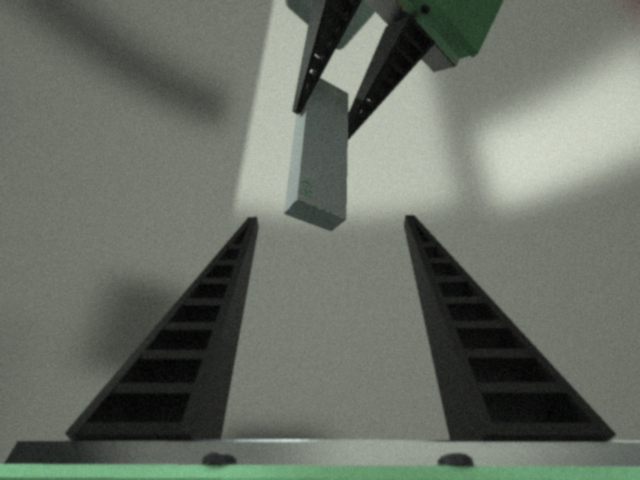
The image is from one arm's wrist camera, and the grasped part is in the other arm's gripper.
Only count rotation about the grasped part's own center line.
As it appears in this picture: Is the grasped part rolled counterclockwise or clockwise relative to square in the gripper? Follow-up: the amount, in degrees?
Counterclockwise, 9°
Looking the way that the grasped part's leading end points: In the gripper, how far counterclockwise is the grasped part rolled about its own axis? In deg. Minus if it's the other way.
-9
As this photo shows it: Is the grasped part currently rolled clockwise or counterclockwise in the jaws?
Counterclockwise
